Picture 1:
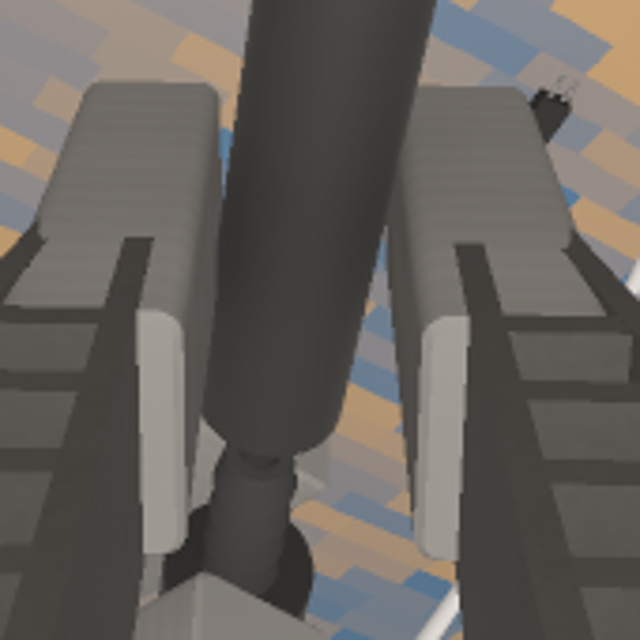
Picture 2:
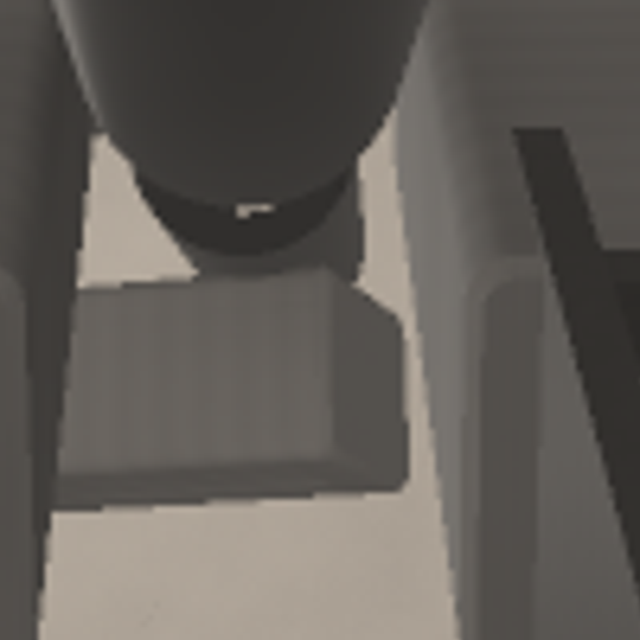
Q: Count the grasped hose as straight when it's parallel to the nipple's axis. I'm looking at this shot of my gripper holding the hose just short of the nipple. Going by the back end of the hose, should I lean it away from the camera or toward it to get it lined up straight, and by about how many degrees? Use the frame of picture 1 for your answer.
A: Toward the camera, 3°

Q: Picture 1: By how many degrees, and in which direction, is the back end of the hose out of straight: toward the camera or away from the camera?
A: 3°, away from the camera
